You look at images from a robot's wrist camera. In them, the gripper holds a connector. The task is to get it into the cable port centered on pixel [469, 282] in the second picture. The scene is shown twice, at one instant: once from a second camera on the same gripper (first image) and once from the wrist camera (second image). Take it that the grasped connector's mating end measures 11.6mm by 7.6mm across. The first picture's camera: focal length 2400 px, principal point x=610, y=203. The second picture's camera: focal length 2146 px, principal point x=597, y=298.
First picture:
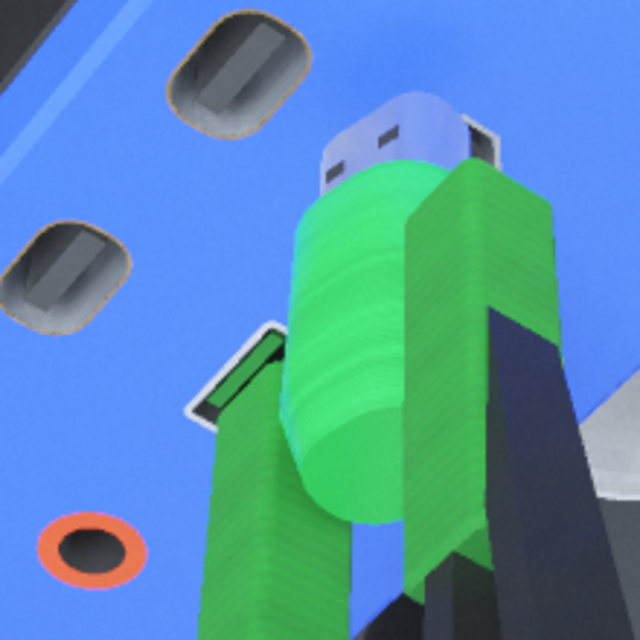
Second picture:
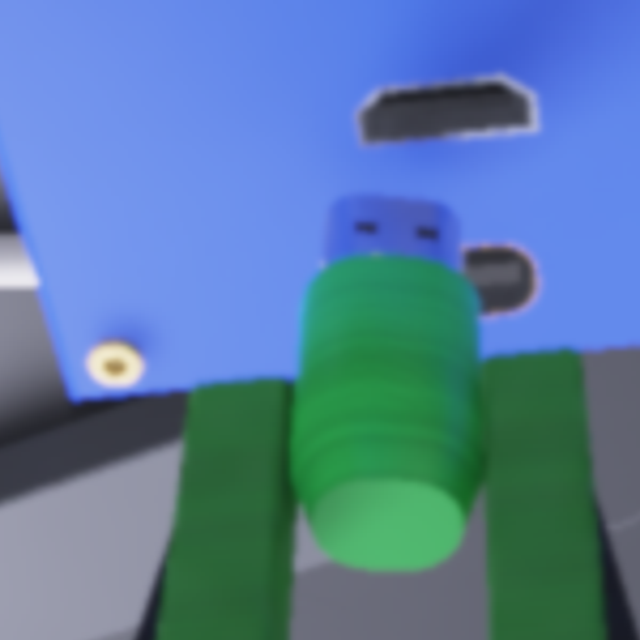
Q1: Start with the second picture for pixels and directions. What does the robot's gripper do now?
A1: Roll the connector 13.8° anticlockwise, as seen from its back end. Shift the connector 7 mm to the right and 11 mm away from the viewer. Then slide it straight in.

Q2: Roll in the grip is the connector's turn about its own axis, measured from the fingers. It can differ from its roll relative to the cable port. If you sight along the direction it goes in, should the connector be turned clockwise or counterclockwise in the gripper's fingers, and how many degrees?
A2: Counterclockwise, 13.8 degrees

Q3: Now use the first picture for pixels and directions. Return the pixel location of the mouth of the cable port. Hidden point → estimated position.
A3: x=238, y=75

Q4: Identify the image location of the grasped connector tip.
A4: x=396, y=147

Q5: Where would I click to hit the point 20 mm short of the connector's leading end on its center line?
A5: x=389, y=315

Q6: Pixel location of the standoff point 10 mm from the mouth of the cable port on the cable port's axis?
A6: x=228, y=150

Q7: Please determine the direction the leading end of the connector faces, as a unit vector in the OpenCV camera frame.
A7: [-0.05, -0.60, 0.80]

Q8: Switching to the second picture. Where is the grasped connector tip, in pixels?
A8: x=392, y=230

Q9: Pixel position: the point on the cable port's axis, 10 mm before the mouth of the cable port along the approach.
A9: x=471, y=354

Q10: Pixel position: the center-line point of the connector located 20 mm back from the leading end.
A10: x=389, y=385

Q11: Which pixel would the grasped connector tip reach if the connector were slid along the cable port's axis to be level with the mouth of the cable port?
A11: x=392, y=188

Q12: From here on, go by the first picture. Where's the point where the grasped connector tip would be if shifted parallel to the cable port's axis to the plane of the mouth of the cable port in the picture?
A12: x=397, y=101
